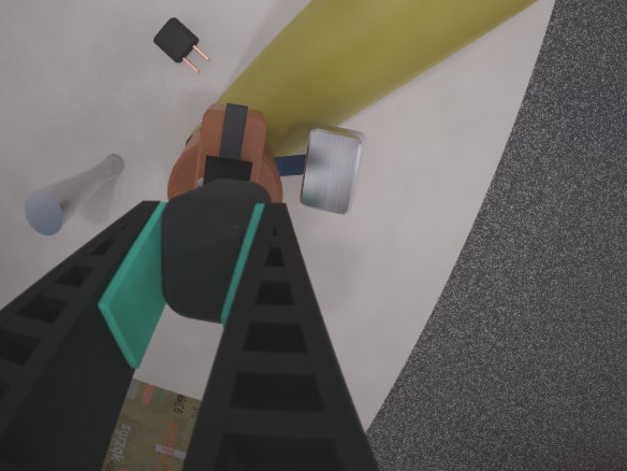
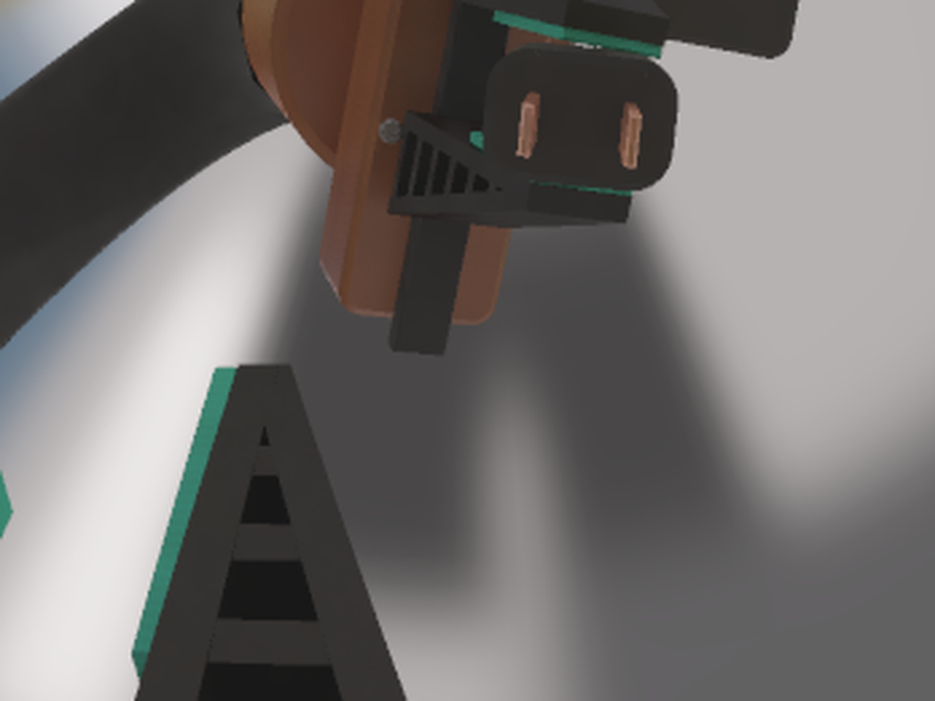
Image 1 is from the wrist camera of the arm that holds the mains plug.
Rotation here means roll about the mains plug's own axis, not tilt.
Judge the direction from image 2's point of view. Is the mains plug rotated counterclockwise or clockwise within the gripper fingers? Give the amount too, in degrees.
counterclockwise, 6°
